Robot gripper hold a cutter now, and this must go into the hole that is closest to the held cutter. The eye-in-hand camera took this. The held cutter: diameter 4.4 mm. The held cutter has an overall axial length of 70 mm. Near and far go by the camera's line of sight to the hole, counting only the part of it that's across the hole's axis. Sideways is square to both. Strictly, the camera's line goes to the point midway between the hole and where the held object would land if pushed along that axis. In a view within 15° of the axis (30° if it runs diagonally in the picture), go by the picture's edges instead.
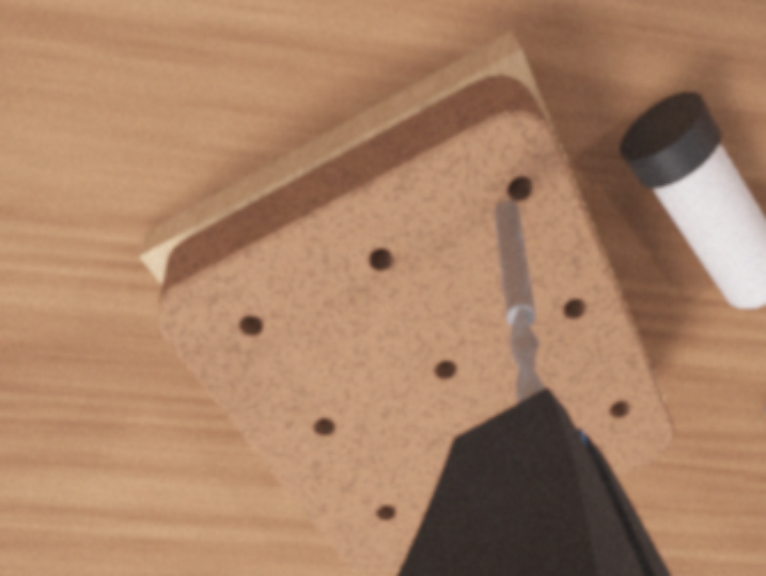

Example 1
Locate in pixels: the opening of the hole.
(520, 188)
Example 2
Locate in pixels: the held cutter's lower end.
(506, 210)
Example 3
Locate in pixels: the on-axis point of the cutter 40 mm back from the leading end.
(526, 355)
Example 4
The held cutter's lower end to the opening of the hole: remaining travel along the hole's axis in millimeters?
3.7 mm
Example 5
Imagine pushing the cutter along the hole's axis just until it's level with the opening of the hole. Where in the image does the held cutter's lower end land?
(502, 201)
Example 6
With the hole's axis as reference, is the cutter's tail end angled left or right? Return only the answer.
Left
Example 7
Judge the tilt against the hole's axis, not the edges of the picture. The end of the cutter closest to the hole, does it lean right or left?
It leans right.
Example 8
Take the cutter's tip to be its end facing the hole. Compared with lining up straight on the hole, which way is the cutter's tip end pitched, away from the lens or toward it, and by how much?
Toward the lens, 2°
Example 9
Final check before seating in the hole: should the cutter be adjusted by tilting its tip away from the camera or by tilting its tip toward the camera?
It should be adjusted by tilting its tip 2° away from the camera.
